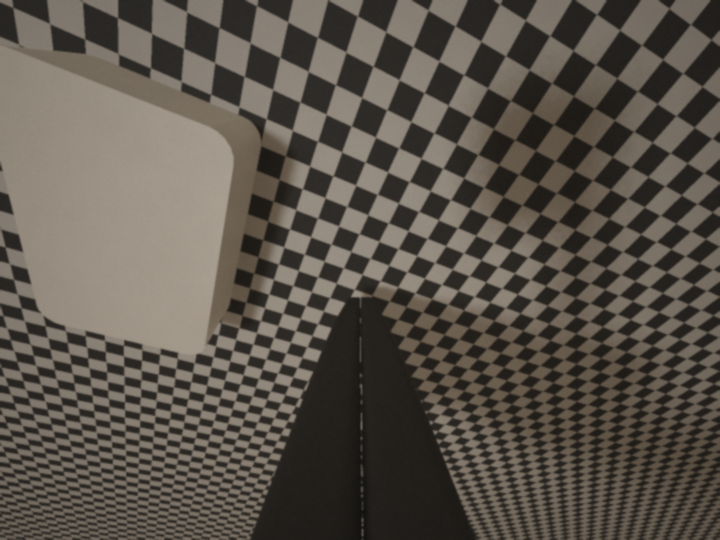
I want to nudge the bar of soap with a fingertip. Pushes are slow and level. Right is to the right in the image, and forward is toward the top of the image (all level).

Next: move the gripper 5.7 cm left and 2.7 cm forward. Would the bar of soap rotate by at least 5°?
No.

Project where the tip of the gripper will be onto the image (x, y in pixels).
(198, 242)
